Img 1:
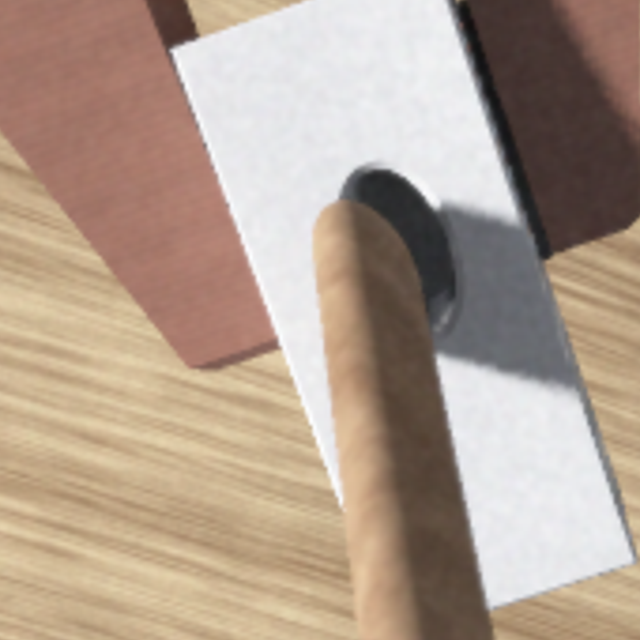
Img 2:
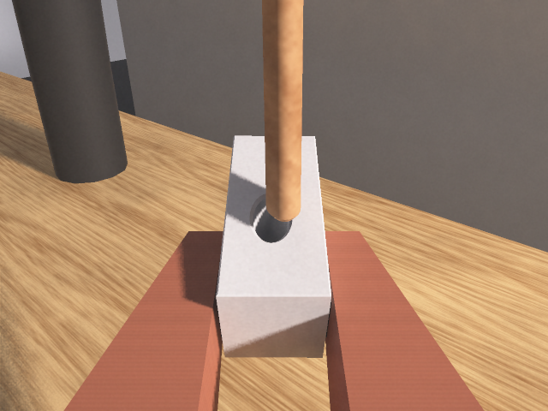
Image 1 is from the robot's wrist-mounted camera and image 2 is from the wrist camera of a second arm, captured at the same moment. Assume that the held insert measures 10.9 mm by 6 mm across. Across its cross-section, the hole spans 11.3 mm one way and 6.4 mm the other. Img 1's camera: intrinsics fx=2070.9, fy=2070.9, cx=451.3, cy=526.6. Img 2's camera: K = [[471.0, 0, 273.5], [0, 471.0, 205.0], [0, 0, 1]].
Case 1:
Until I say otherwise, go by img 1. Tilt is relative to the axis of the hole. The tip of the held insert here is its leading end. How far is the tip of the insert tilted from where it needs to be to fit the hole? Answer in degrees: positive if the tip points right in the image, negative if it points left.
-7°
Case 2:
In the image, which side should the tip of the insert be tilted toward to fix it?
Right
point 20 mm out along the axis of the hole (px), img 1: (386, 309)
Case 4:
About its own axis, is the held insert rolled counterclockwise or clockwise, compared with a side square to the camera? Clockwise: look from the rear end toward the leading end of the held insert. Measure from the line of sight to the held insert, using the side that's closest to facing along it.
counterclockwise
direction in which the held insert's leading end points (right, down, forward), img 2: [0.01, 0.91, 0.41]
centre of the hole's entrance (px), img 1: (400, 255)
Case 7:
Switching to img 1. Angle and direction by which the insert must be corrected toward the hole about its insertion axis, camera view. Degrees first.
4° clockwise
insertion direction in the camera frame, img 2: [0.00, 0.72, 0.69]
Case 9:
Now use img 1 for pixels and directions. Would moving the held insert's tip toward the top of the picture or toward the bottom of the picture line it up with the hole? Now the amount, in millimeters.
up, 0.6 mm
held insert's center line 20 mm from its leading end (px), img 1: (394, 435)
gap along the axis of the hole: 1.8 mm
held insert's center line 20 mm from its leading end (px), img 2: (282, 93)
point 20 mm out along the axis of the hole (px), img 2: (270, 120)
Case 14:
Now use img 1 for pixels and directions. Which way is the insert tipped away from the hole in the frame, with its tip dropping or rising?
rising
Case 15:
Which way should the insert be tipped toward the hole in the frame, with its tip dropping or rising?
dropping
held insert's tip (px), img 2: (283, 209)
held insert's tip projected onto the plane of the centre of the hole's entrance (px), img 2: (283, 217)
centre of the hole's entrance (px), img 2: (271, 216)
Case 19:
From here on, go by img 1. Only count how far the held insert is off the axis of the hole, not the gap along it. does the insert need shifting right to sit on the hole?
yes
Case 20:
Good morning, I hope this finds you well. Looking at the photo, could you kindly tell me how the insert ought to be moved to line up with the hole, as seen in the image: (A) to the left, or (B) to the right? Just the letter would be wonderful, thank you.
B
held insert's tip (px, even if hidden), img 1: (366, 268)
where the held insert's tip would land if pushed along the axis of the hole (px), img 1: (368, 264)
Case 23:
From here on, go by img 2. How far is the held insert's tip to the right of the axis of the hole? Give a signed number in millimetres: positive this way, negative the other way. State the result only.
2.1
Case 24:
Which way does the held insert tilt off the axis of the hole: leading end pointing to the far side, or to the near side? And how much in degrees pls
near side, 20°
